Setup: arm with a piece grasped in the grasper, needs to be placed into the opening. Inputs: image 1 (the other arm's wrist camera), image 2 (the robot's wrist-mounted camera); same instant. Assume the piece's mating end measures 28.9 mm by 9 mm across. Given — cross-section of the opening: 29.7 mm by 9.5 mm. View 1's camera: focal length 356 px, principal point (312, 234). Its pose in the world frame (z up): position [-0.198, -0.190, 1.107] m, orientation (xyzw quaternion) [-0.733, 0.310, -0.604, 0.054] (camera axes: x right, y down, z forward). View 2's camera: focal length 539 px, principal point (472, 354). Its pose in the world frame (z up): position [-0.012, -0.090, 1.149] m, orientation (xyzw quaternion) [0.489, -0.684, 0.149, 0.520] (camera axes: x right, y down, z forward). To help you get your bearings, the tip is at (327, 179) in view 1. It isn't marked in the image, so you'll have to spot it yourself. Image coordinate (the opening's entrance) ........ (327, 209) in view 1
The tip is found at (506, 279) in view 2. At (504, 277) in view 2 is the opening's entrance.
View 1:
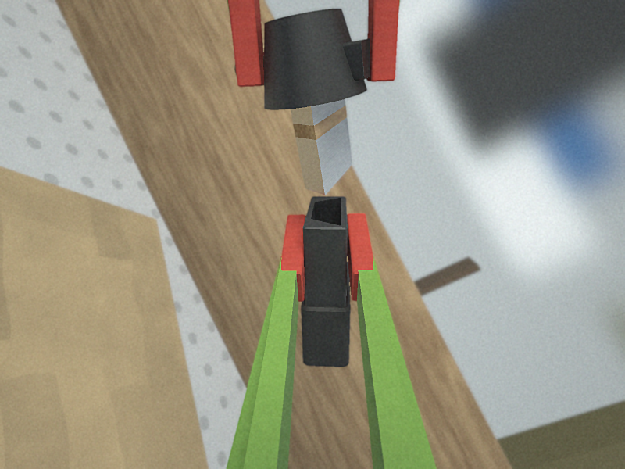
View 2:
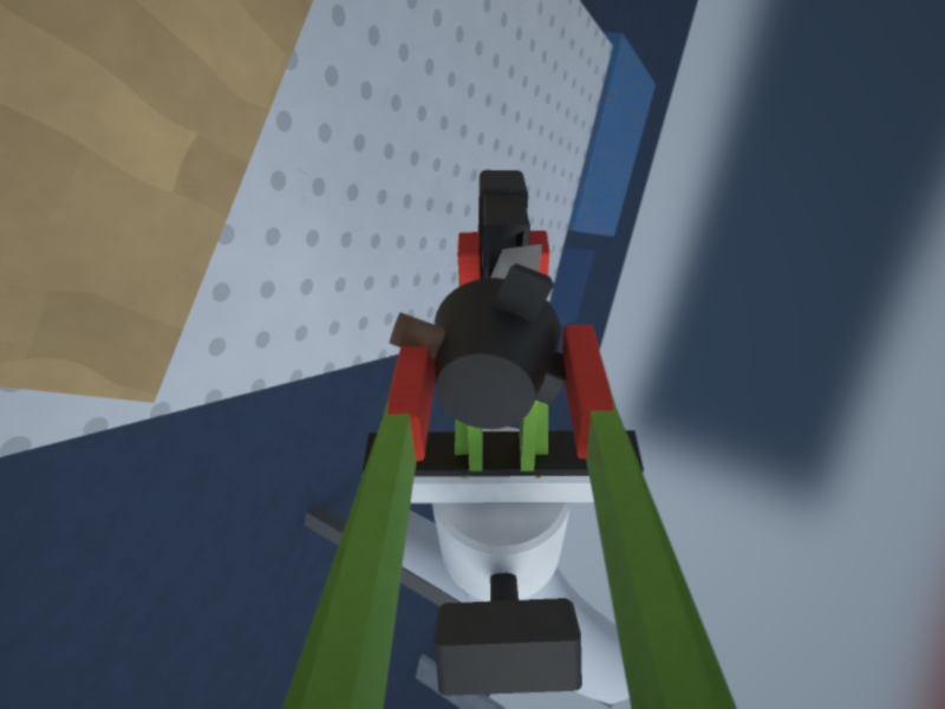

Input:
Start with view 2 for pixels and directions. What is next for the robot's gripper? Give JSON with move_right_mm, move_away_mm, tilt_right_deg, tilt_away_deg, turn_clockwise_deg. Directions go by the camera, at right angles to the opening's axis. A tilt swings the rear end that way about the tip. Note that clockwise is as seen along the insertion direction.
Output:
{"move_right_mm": -0.6, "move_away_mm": 3.9, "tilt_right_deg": 9, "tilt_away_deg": -5, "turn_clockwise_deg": -19}
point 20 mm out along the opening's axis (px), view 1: (326, 149)
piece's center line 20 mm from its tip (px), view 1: (318, 118)
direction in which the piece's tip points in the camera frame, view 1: [0.16, 0.88, 0.46]
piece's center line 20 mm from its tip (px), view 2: (498, 320)
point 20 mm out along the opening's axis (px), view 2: (507, 309)
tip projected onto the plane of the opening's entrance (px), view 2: (505, 265)
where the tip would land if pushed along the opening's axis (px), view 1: (327, 206)
